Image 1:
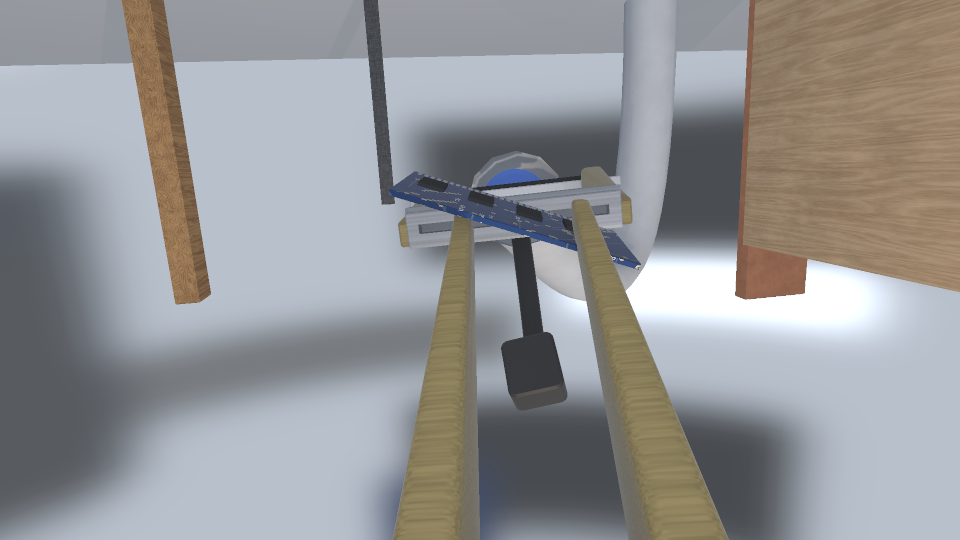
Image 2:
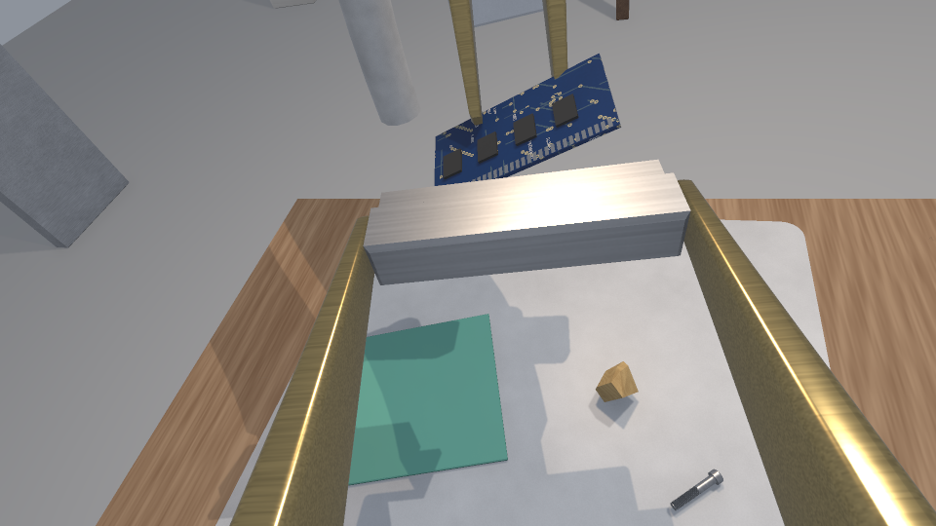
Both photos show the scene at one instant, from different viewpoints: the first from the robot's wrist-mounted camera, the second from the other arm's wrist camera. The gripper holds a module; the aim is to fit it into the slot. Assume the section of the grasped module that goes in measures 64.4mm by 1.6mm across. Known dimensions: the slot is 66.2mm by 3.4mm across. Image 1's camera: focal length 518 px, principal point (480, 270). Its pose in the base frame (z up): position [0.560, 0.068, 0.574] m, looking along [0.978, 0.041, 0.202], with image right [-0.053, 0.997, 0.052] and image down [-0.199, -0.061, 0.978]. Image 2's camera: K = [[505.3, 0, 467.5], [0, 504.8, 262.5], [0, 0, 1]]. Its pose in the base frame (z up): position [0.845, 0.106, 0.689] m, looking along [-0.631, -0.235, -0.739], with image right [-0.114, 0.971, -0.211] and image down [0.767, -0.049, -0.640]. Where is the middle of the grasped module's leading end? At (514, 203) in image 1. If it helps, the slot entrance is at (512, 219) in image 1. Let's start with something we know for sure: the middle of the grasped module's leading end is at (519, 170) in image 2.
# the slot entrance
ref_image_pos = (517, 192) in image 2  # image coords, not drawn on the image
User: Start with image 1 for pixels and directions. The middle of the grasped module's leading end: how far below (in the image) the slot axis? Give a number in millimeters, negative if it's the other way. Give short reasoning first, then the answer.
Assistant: Leading end at (514, 203), slot at (512, 219)
Gap along the axis ≈ 18.2 mm
Pushed straight in, it lands at (514, 201)
Its miss has a component of 18.3 px up in the image
Scale that way ≈ 2.91 px/mm
Offset = 18.3 / 2.91 = 6.3 mm
Answer: -6.3
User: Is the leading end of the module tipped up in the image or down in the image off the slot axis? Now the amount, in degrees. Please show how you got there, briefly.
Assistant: Leading end at (514, 203)
30 mm back along its center line: (515, 225)
If it were straight, that would be at (513, 209)
The difference has a component of 16.1 px down in the image
At about 3.95 px/mm, that's 16.1 / 3.95 = 4.1 mm
Its back end leans asin(4.1 / 30) = 8° that way, so its leading end points up in the image
Answer: up, 8°
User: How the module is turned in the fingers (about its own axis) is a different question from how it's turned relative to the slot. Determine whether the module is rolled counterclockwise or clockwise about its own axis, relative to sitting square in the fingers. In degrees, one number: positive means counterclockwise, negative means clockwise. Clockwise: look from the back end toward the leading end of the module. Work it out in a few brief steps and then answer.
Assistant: Across its leading end, its midline runs from (417, 174) to (609, 232)
Square in the fingers, that would run from (416, 214) to (616, 192)
So it's rolled about 23° clockwise
Answer: -23
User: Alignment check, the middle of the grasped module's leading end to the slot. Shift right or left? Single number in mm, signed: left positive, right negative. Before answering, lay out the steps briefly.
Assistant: Leading end at (514, 203), slot at (512, 219)
Gap along the axis ≈ 18.2 mm
Pushed straight in, it lands at (514, 201)
Its miss has a component of 2.2 px right
Scale that way ≈ 2.9 px/mm
Offset = 2.2 / 2.9 = 0.8 mm
Answer: 0.8
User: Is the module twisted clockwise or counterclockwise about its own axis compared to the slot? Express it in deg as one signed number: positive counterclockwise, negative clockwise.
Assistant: -23
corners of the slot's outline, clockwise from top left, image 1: (418, 224), (608, 204), (609, 214), (419, 234)
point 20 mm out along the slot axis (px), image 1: (511, 224)
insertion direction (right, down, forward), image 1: [0.07, -0.17, 0.98]
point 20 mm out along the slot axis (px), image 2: (513, 151)
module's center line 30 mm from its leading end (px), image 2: (513, 108)
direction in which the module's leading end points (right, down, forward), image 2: [0.02, 0.82, -0.57]
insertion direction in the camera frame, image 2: [0.00, 0.73, -0.68]
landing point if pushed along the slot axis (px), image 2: (524, 208)
